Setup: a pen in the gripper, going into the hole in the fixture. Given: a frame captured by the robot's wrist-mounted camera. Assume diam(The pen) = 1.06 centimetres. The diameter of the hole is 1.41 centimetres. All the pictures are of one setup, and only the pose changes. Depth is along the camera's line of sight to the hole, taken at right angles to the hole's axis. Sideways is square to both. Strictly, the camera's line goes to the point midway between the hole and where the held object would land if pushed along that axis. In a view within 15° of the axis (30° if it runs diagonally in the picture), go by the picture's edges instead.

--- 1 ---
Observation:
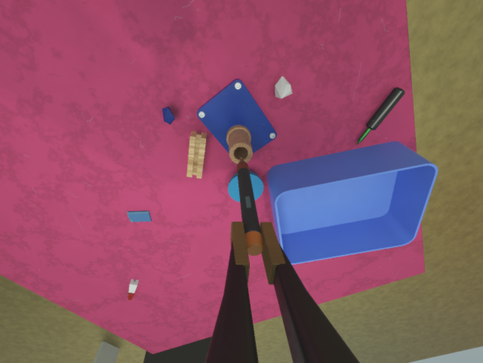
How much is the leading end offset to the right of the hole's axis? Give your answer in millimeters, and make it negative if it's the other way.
-0.3

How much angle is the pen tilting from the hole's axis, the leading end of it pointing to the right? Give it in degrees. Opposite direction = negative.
0

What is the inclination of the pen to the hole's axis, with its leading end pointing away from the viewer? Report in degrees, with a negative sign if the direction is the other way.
0

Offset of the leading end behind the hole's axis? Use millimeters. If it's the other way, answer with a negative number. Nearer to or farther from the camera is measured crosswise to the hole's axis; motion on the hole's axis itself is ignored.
1.1

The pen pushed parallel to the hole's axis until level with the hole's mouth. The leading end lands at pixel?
[240, 154]

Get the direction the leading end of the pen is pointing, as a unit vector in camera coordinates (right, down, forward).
[-0.05, -0.56, 0.83]

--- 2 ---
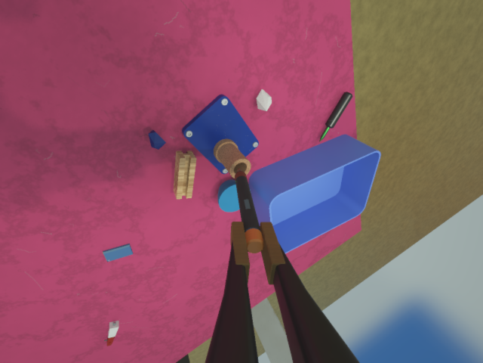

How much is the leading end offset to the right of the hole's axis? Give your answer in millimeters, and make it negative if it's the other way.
-1.1

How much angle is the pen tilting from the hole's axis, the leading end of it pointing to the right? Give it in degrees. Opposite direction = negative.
11

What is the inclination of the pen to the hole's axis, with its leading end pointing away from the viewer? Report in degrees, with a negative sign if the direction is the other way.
19

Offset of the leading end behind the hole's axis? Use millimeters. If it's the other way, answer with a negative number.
-2.7

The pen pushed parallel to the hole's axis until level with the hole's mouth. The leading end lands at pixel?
[238, 168]

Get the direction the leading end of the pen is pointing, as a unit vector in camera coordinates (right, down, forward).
[-0.07, -0.44, 0.89]

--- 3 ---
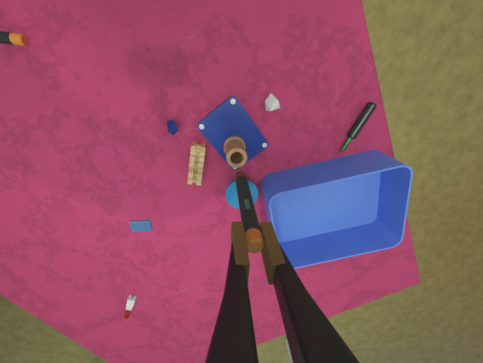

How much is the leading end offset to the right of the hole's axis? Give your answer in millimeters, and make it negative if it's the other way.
0.0

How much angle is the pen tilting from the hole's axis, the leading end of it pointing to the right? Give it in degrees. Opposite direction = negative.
0

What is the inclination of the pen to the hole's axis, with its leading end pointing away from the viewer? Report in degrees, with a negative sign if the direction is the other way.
0

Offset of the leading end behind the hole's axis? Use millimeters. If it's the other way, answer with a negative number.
0.0

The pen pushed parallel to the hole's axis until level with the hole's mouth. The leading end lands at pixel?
[236, 158]

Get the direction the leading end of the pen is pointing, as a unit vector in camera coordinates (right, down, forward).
[-0.07, -0.44, 0.89]
